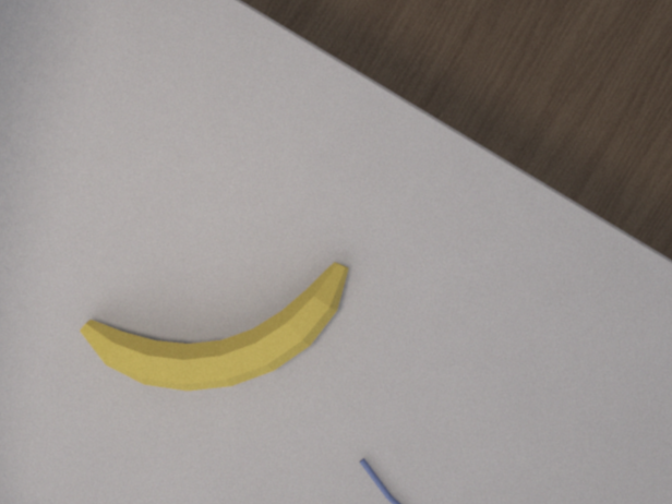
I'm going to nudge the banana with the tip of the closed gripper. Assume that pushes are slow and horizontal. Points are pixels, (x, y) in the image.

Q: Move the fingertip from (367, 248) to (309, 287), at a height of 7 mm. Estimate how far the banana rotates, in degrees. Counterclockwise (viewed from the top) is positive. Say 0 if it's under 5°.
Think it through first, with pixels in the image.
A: In the image, it goes mostly left.
The center of mass is at (223, 346).
The push's line passes through the center of mass.
Pushing left, through the center of mass, slides it with almost no turn.
Answer: 0
